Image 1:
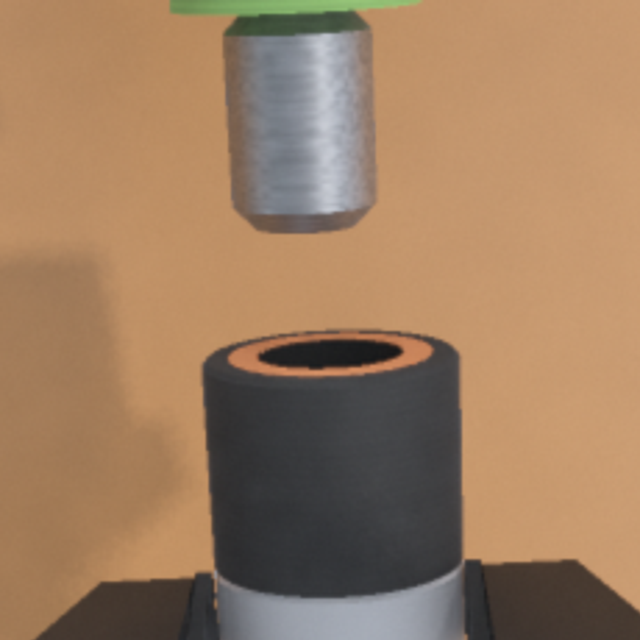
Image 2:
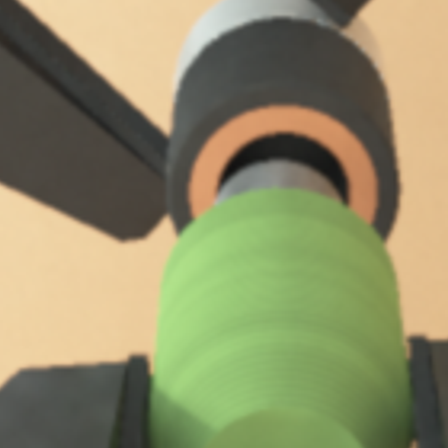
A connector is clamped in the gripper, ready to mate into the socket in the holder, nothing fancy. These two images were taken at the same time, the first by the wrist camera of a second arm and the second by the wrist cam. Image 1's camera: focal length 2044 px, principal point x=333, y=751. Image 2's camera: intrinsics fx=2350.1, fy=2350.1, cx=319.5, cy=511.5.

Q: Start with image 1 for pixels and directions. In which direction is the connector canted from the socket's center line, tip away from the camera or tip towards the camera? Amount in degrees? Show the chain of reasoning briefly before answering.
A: If it were straight, the connector would be seen about 82° from end-on
It's seen about 82° from end-on
Its back end leans 82 - 82 = 0°
Final answer: 0°
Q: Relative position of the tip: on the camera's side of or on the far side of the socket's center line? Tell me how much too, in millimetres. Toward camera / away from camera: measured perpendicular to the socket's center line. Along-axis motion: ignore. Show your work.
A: Image 1: tip at x=305, y=226, socket at x=330, y=354
Image 2: tip at x=278, y=216, socket at x=283, y=194
Let g be the gap along the axis, d the offset away from image 1's camera, and s the offset to the right in image 1
s ≈ -1.3 mm
In image 1 it looks 8.6 mm out along the axis: 0.98 g + 0.2 d = 8.6
In image 2 it looks -0.4 mm across the axis (right is positive): 0.75 d - 0.67 s = -0.4
Solving: g = 9.1 mm, d = -1.7 mm
Final answer: 1.7 mm to the camera's side
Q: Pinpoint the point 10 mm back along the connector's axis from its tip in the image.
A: x=298, y=71
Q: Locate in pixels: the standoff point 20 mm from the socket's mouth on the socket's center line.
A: x=318, y=54
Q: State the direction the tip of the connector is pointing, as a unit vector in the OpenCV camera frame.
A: [0.04, 0.92, 0.38]
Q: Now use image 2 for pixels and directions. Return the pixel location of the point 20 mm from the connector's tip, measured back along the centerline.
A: x=280, y=338
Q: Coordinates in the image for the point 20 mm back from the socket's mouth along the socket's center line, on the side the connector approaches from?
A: x=286, y=307
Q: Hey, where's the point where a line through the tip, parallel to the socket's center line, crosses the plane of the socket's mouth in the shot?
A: x=277, y=168
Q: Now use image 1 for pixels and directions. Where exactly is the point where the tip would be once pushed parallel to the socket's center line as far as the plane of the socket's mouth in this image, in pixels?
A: x=311, y=360
